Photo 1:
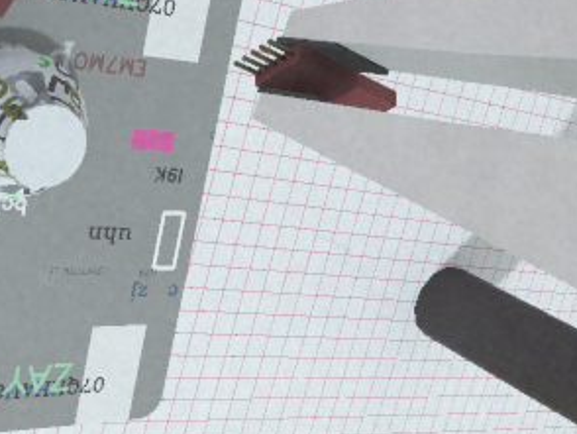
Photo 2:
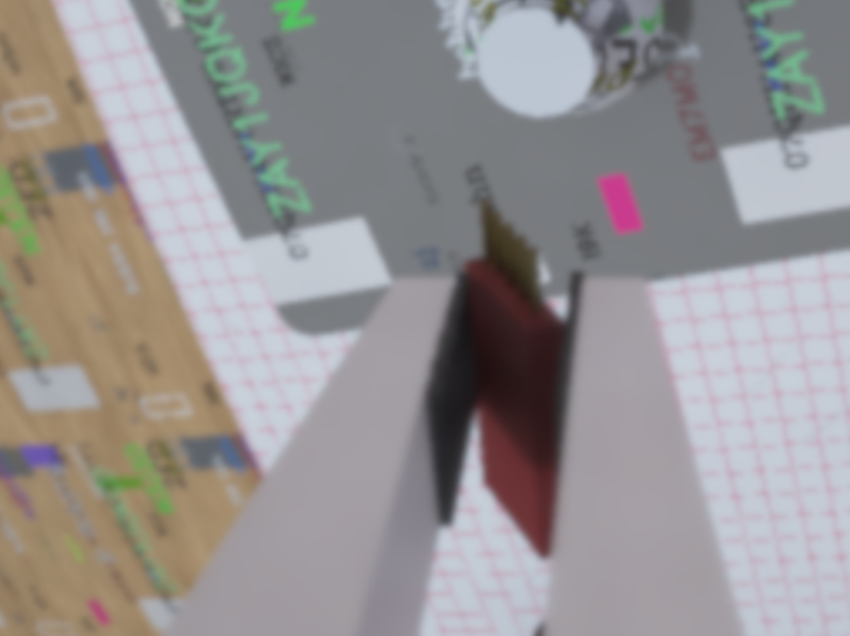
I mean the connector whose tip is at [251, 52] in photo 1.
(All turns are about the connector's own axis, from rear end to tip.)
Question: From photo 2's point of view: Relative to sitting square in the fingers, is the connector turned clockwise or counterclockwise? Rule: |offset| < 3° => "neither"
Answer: Counterclockwise

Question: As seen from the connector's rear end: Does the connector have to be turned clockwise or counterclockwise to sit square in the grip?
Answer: Counterclockwise

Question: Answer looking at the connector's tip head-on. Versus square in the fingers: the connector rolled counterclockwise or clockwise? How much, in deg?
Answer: Counterclockwise, 29°

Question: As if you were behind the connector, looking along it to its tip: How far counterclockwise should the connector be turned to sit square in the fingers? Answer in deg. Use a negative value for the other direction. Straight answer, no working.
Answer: 29
